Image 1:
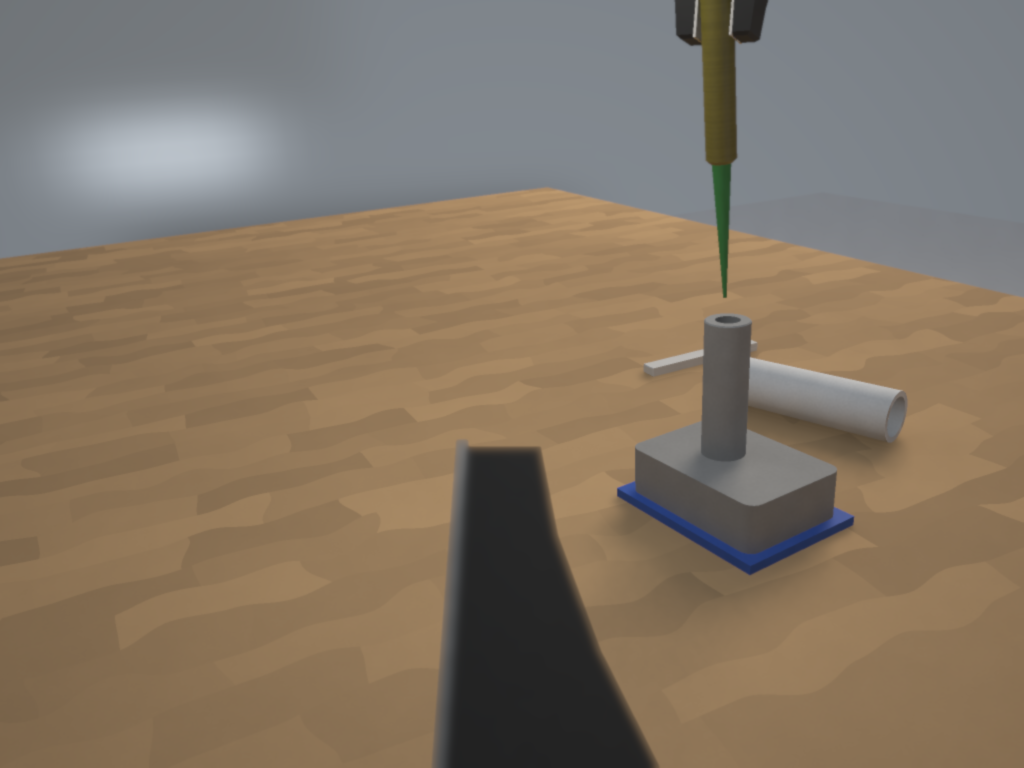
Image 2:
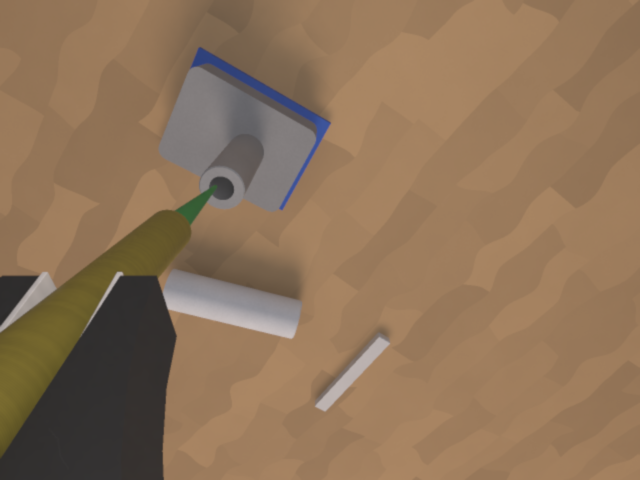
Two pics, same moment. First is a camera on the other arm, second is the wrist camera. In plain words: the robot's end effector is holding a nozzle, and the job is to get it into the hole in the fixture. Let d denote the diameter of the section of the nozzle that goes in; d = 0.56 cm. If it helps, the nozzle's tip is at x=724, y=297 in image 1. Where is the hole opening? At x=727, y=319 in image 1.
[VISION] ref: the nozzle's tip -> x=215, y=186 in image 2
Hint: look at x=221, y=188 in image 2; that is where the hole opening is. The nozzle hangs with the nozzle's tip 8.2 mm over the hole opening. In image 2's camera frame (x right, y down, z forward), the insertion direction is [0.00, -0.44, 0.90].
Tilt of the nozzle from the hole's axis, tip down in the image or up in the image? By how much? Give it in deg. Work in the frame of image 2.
7° down
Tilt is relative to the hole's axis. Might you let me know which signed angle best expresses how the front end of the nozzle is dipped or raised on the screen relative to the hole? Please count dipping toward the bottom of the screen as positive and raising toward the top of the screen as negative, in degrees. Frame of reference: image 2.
+7°
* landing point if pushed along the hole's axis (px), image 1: x=724, y=322
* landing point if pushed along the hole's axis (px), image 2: x=221, y=178
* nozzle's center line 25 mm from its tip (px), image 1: x=722, y=219
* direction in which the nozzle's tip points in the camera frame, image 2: [-0.02, -0.34, 0.94]
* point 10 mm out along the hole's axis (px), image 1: x=728, y=289
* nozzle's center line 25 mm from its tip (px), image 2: x=193, y=208
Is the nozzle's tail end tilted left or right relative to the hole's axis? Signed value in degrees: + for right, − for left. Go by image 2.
+1
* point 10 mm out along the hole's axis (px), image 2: x=214, y=199
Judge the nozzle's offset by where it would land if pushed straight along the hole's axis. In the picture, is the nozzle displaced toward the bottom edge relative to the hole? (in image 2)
No
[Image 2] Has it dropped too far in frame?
No
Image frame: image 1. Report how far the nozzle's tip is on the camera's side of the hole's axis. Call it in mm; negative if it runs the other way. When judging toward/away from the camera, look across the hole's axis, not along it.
+3.2
